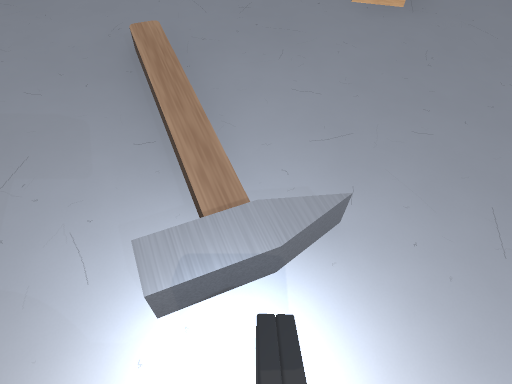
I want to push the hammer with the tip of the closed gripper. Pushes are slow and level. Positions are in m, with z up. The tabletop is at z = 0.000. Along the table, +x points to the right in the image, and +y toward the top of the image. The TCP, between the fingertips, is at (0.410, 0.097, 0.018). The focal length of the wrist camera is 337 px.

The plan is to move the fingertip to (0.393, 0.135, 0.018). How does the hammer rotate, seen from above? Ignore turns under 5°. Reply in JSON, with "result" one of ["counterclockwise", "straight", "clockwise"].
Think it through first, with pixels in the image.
The push goes from (274, 329) to (232, 233).
In the image, it goes mostly up.
The center of mass is at (225, 226). Projected to the push's height, it's at (224, 217).
The push's line passes through the center of mass.
Pushing up, through the center of mass, slides it with almost no turn.
Answer: {"result": "straight"}

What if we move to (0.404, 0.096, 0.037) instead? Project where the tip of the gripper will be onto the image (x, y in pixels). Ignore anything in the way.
(261, 315)
